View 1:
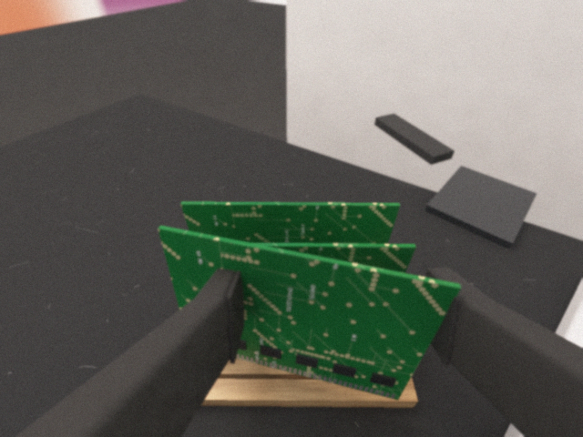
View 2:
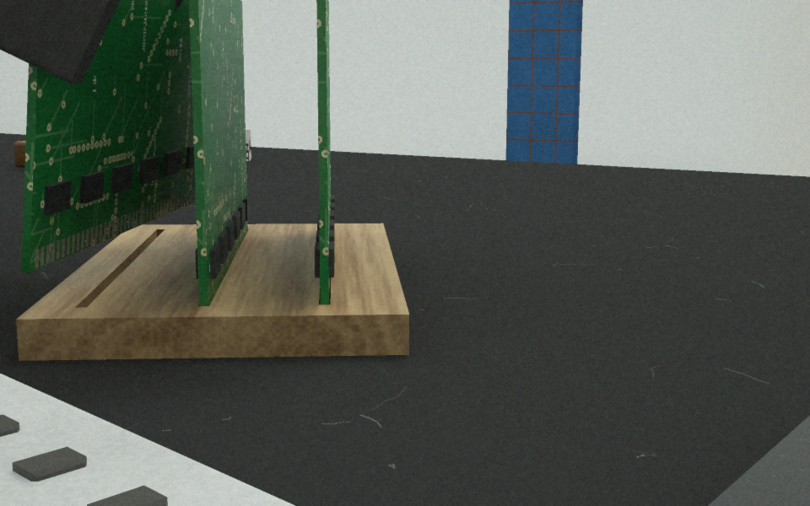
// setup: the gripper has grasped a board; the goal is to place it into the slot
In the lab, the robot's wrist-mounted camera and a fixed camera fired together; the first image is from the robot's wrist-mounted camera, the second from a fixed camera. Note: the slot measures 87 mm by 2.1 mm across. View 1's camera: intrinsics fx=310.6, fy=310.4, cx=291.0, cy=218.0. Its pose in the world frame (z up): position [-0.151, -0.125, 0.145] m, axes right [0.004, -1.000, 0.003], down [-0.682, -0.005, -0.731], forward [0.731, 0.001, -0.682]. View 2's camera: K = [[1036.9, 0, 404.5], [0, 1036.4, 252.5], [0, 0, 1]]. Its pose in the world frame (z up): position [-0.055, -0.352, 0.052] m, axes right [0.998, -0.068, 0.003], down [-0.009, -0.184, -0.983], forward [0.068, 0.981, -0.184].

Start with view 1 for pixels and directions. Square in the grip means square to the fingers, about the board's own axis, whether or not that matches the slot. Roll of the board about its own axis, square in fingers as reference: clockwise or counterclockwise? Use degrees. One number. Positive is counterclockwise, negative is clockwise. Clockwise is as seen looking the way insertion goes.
-12.8

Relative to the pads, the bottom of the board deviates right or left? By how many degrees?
Left, 2.5°

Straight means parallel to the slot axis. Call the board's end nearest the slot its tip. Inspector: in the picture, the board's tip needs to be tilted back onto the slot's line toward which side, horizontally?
Right

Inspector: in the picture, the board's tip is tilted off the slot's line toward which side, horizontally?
Left

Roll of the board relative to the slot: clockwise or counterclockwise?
Clockwise

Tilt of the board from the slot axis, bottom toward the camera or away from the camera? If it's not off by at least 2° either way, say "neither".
Toward

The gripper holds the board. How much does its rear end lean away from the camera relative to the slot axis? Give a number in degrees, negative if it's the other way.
+6.3

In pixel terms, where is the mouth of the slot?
(289, 376)

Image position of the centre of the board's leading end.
(288, 370)

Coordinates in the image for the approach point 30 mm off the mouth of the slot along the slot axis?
(289, 344)

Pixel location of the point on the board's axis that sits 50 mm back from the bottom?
(295, 288)

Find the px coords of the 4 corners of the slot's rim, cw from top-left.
(190, 373), (388, 374), (389, 380), (189, 378)

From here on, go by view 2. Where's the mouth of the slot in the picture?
(128, 261)

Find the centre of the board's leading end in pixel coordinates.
(126, 229)

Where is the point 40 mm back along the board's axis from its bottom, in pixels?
(137, 45)

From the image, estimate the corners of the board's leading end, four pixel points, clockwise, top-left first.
(27, 269), (190, 201), (196, 202), (35, 270)

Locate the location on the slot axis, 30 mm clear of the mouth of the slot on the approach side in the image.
(121, 124)

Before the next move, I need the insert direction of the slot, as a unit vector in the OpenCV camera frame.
[0.00, 0.98, 0.18]

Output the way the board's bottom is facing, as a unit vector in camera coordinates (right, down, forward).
[-0.12, 0.97, 0.22]

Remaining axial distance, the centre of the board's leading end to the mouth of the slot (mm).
7 mm

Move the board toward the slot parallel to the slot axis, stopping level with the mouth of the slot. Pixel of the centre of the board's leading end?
(128, 261)

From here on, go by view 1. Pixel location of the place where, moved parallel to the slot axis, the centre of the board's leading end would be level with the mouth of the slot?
(288, 376)
